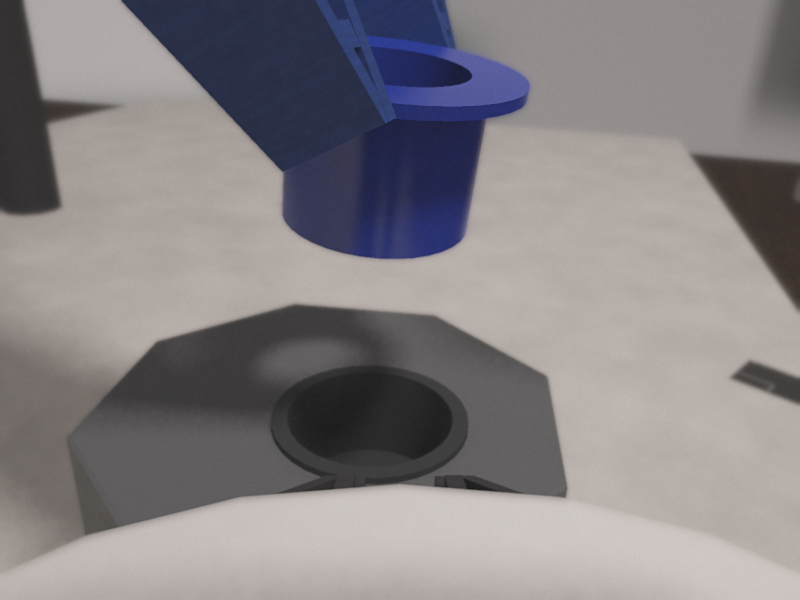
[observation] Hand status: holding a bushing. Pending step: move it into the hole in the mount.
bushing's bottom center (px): (375, 215)
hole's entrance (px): (370, 414)
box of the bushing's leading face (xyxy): [281, 180, 466, 259]
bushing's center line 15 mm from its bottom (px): (383, 132)
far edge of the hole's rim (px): (371, 372)
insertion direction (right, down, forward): [-0.04, 0.91, 0.41]
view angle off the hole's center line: 56.1°
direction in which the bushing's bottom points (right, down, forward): [-0.11, 0.85, 0.51]
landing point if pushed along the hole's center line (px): (370, 414)

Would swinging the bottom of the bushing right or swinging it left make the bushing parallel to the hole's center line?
right

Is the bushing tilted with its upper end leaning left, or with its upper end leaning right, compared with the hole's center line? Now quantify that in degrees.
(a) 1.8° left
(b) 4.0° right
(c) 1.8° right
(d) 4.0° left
b

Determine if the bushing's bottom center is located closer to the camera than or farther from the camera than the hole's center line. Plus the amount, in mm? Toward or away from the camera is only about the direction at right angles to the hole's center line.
0.0 mm

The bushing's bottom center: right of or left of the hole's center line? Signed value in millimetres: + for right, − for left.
0.0

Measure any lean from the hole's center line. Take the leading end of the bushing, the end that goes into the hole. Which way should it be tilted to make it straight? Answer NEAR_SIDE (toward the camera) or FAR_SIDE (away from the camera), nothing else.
NEAR_SIDE
